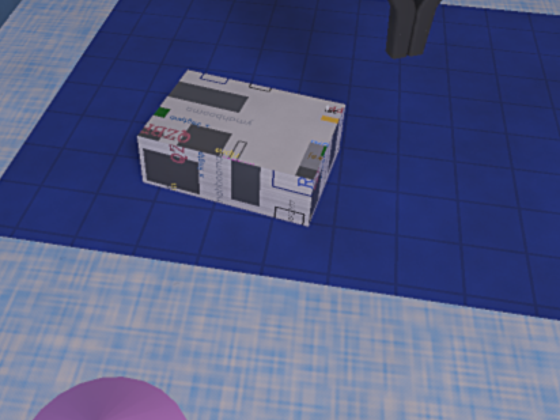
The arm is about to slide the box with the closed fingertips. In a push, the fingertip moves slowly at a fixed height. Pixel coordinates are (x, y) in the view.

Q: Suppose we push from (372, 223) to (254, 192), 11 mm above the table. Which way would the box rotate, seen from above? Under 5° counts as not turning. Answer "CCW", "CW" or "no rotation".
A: CW
